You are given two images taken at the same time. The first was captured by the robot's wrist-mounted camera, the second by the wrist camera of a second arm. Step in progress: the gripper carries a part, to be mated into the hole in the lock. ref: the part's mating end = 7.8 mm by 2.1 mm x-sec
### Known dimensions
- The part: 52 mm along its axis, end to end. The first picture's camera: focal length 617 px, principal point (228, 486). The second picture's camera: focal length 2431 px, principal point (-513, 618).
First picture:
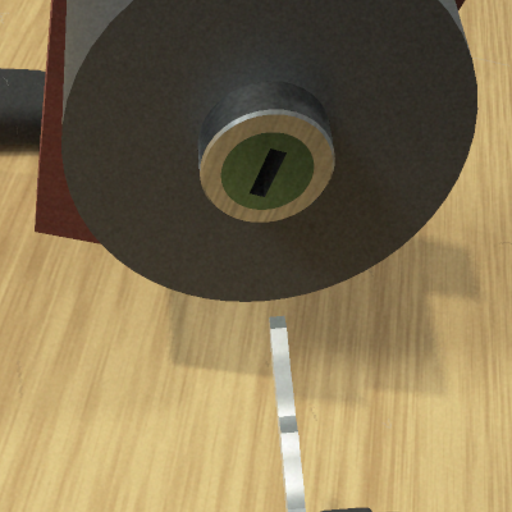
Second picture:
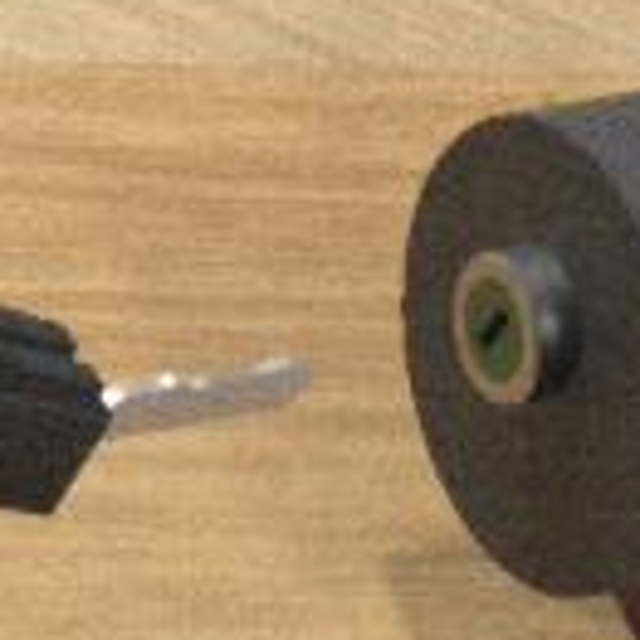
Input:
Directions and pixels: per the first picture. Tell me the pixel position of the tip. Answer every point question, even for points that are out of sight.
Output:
(276, 321)

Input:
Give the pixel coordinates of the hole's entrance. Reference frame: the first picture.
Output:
(267, 173)

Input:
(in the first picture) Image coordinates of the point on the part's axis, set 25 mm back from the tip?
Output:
(294, 493)

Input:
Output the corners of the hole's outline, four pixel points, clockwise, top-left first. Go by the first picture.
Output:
(270, 148), (287, 152), (264, 196), (248, 193)

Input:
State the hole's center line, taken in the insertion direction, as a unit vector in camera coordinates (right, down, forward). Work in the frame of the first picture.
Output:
[-0.07, -0.93, 0.35]

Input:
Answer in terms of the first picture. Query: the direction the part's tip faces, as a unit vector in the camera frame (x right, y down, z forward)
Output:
[-0.06, -0.94, 0.34]

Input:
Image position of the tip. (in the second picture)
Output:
(307, 373)

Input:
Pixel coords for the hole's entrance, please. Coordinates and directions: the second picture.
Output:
(493, 330)

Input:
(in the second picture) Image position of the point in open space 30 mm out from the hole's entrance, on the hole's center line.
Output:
(272, 373)

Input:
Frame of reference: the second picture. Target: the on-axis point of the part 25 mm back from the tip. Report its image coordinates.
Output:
(120, 409)

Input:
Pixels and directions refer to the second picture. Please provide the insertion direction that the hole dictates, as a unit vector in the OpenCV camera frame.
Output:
[0.98, -0.19, 0.10]

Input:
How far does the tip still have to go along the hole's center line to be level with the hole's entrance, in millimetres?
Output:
24.5 mm

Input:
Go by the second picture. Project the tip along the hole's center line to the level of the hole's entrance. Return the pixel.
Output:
(486, 338)

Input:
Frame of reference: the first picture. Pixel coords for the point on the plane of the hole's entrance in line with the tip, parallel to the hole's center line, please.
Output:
(261, 184)

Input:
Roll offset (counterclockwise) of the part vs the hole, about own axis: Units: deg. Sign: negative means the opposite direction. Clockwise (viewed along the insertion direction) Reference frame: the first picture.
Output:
24

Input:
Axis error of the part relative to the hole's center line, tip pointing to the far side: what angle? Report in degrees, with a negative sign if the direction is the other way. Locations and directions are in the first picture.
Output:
0

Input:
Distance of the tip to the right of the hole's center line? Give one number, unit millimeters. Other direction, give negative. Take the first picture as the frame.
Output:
-1.1

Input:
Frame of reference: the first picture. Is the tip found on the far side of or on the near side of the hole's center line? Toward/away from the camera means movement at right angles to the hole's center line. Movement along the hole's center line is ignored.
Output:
far side

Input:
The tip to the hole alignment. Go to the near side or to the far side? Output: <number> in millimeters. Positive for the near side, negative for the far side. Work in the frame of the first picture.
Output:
1.9

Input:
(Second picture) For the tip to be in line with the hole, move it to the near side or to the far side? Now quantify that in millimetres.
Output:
near side, 2.0 mm
